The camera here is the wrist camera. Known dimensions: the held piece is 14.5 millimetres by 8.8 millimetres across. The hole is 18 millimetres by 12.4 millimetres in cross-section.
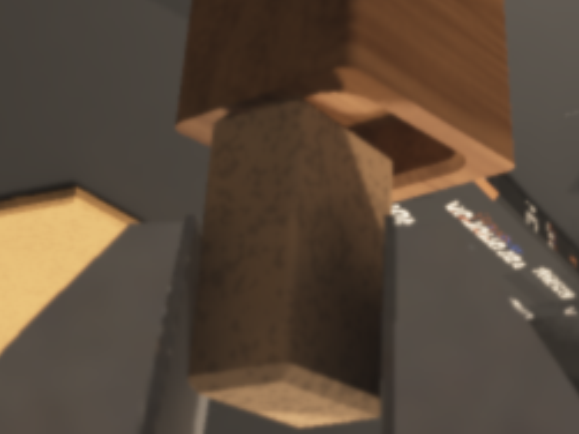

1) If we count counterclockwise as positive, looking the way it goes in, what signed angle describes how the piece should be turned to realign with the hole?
7°
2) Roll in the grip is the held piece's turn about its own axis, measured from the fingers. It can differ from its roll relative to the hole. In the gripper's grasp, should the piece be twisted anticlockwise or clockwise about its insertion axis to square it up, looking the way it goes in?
Clockwise
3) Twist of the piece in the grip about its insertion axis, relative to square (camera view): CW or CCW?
CCW
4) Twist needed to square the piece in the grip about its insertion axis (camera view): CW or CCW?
CW
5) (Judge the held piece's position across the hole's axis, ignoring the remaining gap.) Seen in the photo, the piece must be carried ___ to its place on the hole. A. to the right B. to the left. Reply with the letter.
A
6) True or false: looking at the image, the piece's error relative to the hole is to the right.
False
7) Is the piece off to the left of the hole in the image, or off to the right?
It's off to the left.
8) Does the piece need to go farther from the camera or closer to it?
Farther from the camera, by 4 mm.
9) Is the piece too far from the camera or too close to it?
Too close to the camera, by 4 mm.
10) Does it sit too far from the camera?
No.
